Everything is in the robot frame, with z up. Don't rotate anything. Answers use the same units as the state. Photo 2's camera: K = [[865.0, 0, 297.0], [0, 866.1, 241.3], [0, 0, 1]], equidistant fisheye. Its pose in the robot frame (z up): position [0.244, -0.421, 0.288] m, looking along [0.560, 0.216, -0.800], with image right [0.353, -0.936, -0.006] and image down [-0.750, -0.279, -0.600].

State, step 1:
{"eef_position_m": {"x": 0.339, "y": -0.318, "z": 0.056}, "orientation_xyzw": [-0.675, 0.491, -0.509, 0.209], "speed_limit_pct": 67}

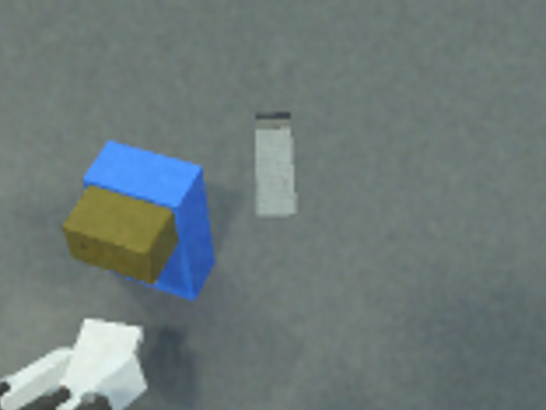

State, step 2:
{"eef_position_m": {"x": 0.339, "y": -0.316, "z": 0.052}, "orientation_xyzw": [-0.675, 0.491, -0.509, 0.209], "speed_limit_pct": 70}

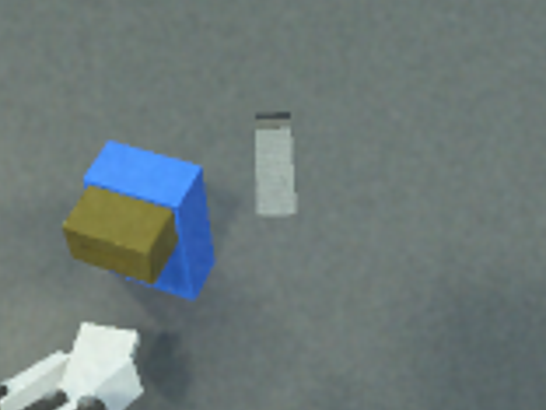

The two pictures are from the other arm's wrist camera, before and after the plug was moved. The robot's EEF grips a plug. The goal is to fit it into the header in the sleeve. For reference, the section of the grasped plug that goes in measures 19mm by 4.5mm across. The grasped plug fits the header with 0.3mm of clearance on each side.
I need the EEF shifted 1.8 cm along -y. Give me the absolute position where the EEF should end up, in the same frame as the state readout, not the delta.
{"x": 0.339, "y": -0.334, "z": 0.052}
